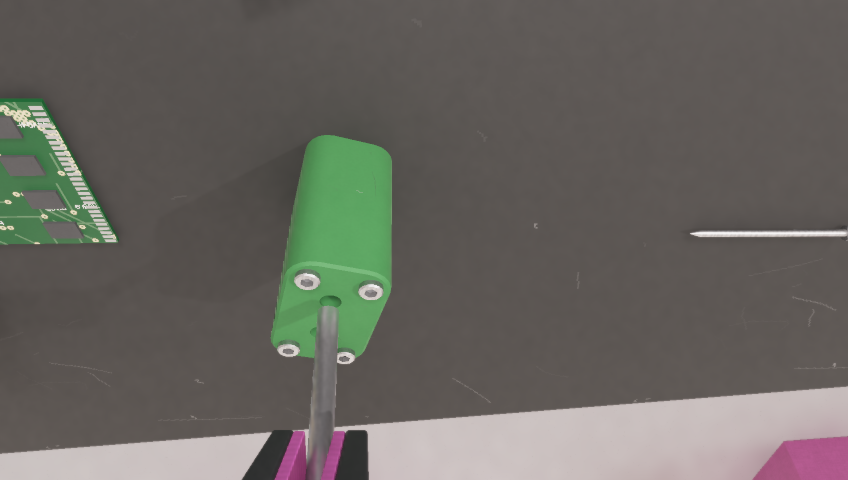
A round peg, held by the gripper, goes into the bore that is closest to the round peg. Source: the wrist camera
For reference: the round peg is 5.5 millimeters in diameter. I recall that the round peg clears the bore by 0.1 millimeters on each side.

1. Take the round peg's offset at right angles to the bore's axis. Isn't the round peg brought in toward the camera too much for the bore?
Yes

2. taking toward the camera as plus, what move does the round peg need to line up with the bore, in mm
-1 mm

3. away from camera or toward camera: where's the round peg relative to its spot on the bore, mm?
toward camera, 1 mm

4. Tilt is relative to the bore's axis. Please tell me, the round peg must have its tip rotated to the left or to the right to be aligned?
To the right.

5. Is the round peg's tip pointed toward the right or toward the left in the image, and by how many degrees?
Toward the left, 2°
